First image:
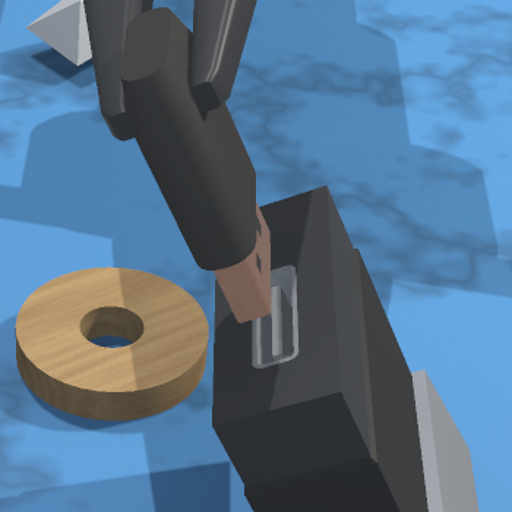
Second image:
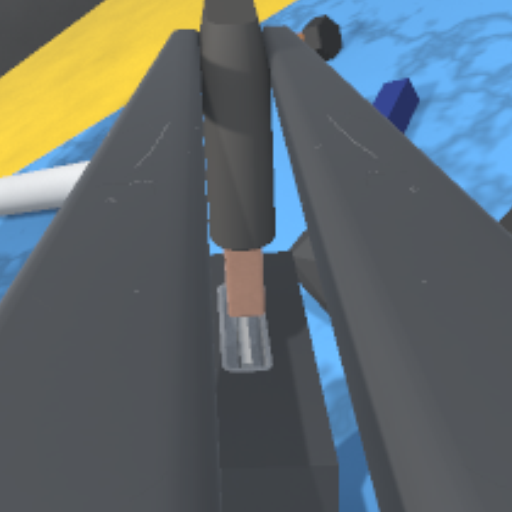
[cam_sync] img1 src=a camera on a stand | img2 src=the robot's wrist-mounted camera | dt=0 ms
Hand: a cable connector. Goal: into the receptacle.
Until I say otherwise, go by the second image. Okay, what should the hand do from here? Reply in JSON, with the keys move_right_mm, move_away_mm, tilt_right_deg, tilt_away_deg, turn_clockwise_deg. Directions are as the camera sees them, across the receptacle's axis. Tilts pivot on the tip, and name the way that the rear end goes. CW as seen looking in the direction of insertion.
{"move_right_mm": -0.1, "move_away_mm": 0.0, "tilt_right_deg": 1, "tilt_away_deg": 1, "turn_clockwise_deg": 0}
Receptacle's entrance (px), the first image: [274, 315]
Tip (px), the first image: [254, 277]
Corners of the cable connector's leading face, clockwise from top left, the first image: [239, 241], [270, 231], [271, 315], [238, 325]
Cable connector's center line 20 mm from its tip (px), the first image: [201, 161]
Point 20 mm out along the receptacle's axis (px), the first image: [221, 206]
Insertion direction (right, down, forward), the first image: [0.46, 0.69, 0.56]
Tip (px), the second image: [242, 277]
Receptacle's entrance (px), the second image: [243, 323]
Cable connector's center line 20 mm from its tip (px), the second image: [236, 142]
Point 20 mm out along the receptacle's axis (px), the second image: [238, 192]
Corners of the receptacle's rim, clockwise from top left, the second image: [221, 286], [256, 285], [267, 367], [227, 368]
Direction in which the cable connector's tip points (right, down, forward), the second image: [0.06, 0.95, 0.30]
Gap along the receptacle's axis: 7.3 mm
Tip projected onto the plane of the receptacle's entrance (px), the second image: [244, 323]
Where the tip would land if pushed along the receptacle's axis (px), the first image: [273, 315]
